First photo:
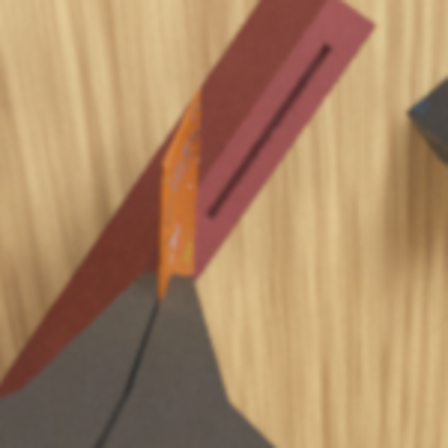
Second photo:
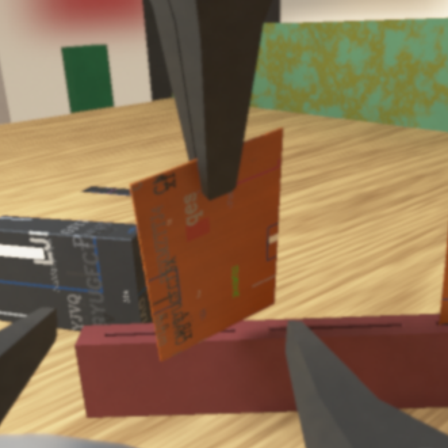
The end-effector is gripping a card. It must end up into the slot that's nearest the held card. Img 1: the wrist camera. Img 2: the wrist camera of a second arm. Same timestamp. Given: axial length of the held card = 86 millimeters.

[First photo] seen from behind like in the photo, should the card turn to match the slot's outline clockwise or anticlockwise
clockwise

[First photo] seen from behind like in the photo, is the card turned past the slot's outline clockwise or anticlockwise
anticlockwise

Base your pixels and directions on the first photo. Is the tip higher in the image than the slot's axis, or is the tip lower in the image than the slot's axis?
Lower

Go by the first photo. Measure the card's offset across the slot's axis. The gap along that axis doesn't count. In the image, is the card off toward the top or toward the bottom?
Bottom

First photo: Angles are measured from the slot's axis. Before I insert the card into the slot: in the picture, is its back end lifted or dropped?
Lifted

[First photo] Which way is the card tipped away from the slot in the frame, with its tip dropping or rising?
dropping
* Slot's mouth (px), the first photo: (267, 134)
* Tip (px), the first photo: (194, 193)
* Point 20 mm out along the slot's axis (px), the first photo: (293, 164)
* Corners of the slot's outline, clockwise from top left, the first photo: (325, 44), (332, 49), (212, 221), (204, 217)
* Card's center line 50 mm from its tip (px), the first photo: (178, 255)
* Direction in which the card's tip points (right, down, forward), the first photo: [0.01, -0.20, 0.98]
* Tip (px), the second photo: (220, 331)
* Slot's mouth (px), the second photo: (170, 332)
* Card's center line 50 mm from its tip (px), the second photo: (215, 241)
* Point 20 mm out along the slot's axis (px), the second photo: (166, 290)
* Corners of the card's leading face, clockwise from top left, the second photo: (163, 359), (271, 304), (272, 305), (164, 360)
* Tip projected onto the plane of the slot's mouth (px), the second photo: (220, 343)
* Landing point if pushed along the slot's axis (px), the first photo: (189, 184)
